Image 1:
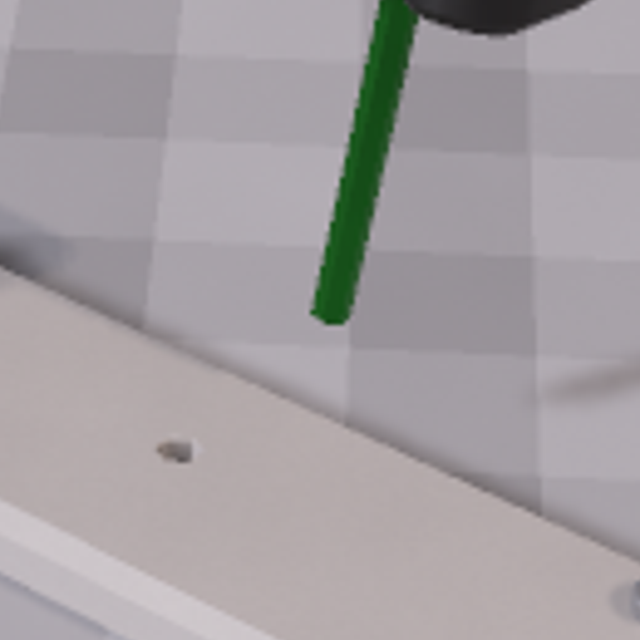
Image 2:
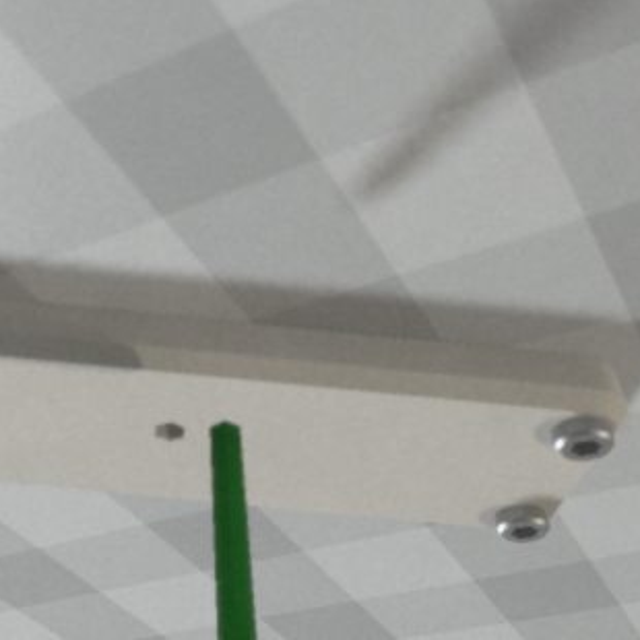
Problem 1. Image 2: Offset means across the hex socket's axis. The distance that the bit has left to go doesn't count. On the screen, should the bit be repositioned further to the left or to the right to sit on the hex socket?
It should be repositioned further to the left.
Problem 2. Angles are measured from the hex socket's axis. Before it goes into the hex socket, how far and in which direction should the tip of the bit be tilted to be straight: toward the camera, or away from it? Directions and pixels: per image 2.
15° toward the camera
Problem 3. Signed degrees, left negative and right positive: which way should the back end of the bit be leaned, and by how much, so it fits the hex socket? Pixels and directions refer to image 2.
-2°
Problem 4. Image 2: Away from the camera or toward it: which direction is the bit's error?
Toward the camera.
